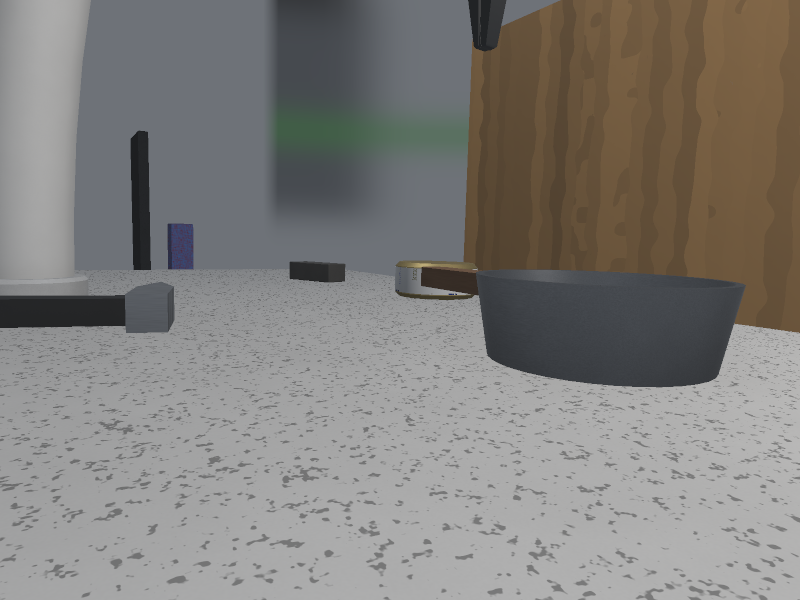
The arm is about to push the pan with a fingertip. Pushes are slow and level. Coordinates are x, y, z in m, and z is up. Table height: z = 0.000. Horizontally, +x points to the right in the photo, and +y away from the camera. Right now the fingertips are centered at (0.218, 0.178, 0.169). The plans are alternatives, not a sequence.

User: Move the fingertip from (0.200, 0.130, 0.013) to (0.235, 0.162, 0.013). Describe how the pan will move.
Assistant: It slides, and turns clockwise by about 25° (seen from above).

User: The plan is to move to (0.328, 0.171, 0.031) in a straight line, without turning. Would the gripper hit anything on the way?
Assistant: Yes.

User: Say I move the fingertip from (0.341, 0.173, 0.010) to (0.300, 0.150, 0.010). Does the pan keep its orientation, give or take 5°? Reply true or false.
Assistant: true

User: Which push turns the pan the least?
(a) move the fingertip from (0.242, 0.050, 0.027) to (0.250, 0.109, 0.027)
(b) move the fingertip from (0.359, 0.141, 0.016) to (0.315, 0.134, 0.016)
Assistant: (b)

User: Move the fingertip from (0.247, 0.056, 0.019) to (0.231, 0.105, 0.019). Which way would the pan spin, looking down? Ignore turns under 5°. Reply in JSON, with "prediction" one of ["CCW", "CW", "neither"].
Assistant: {"prediction": "CW"}

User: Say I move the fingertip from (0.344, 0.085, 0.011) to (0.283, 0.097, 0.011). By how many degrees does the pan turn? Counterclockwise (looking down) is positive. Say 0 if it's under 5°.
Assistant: -24

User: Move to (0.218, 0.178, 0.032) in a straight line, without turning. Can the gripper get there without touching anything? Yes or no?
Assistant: Yes

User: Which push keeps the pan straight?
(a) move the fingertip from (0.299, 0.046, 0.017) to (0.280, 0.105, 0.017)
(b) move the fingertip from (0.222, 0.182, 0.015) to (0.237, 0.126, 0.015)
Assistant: (a)

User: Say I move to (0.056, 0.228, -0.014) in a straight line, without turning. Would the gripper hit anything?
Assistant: Yes.
